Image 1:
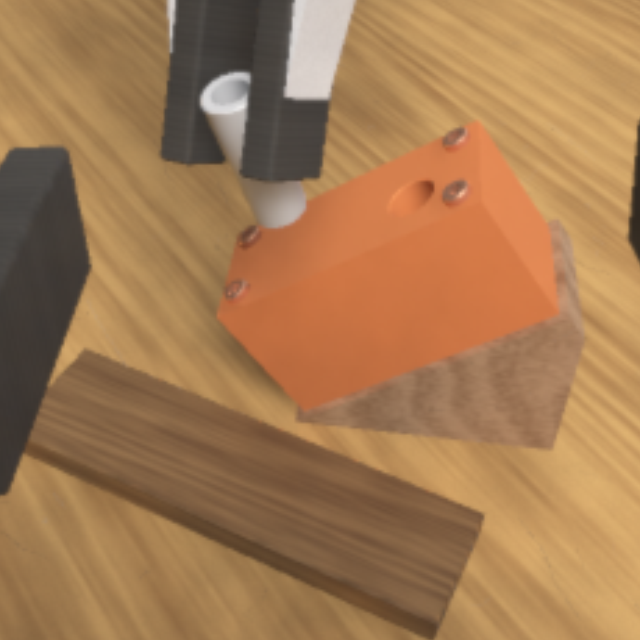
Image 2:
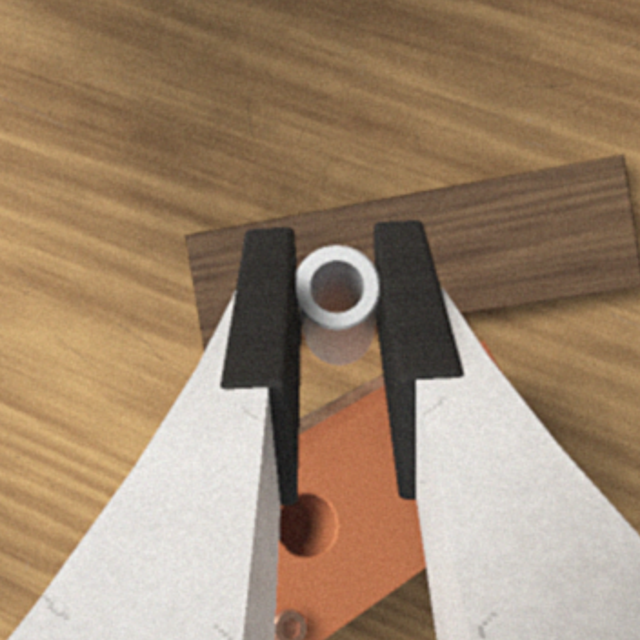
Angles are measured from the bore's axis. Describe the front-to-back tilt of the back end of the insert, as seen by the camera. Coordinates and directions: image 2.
Leaning toward the camera

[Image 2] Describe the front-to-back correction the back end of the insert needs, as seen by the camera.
Leaning away from the camera

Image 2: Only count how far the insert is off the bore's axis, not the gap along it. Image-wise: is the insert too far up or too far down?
Too far up

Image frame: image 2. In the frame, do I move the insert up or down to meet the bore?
down
